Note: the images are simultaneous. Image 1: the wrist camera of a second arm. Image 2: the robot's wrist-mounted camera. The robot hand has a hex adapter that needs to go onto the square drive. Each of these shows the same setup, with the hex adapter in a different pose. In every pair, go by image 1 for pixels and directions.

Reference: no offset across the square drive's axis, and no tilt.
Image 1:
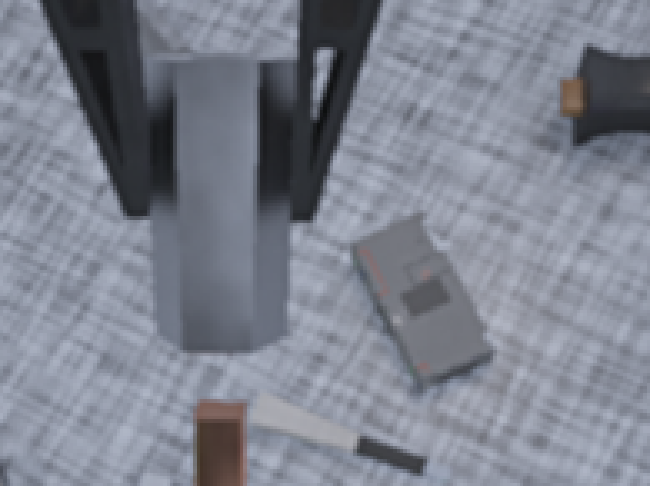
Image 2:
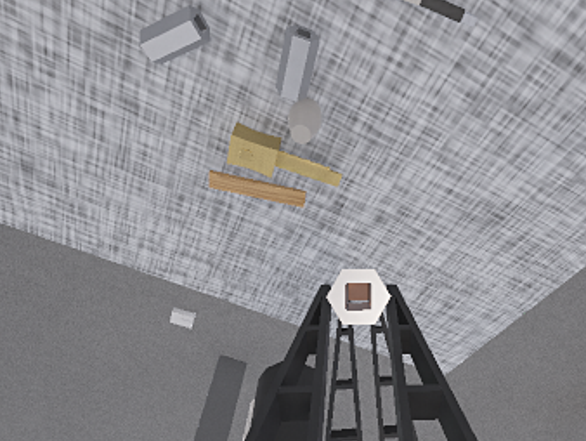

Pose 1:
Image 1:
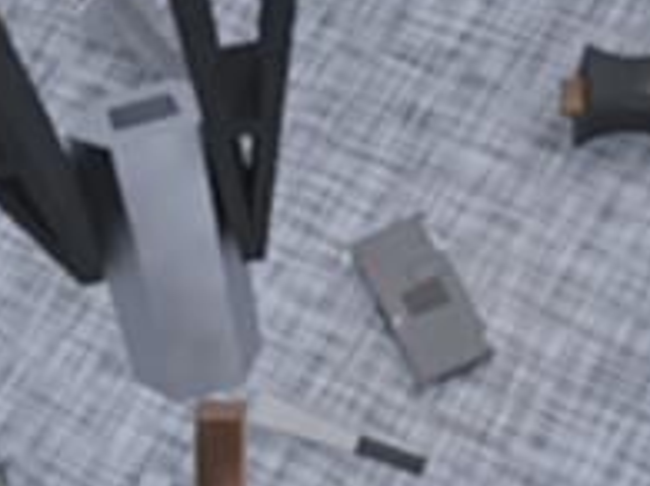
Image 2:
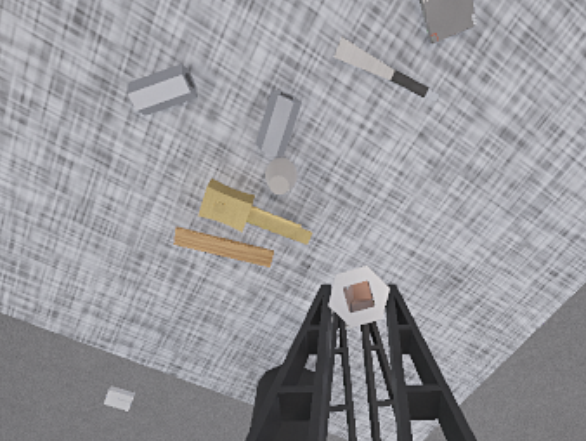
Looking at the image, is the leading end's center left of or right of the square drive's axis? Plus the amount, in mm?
Left, 3.8 mm
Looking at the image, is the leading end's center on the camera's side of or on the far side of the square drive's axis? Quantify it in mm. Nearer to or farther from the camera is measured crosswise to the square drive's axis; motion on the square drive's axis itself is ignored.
Camera's side, 2.7 mm
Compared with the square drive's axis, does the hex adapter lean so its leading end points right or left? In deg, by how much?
Right, 10 deg
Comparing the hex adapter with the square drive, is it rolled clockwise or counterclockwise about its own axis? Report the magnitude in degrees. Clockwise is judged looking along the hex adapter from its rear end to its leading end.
Counterclockwise, 15 deg
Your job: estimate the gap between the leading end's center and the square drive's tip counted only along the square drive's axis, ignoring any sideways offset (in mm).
9.3 mm

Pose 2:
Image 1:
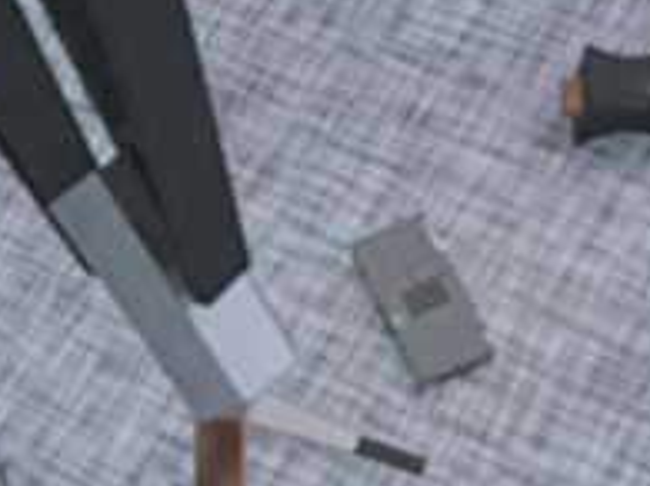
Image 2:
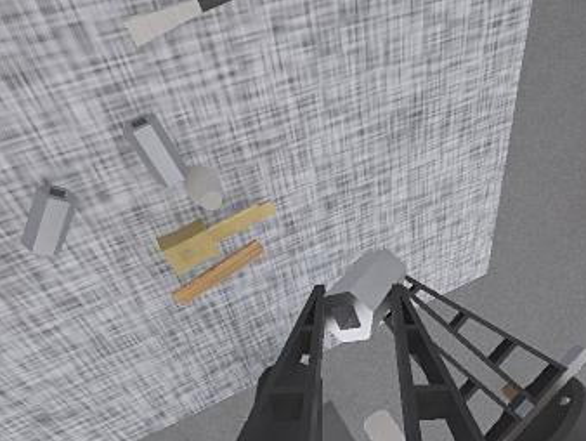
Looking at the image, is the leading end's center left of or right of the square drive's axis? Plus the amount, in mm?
Right, 4.7 mm
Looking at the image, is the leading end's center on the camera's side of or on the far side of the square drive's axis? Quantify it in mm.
Camera's side, 1.5 mm
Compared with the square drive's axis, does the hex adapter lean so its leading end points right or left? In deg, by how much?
Right, 33 deg
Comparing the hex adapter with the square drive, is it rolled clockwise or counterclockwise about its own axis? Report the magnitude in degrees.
Clockwise, 27 deg
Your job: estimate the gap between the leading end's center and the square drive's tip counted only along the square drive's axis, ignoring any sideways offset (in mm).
5.8 mm
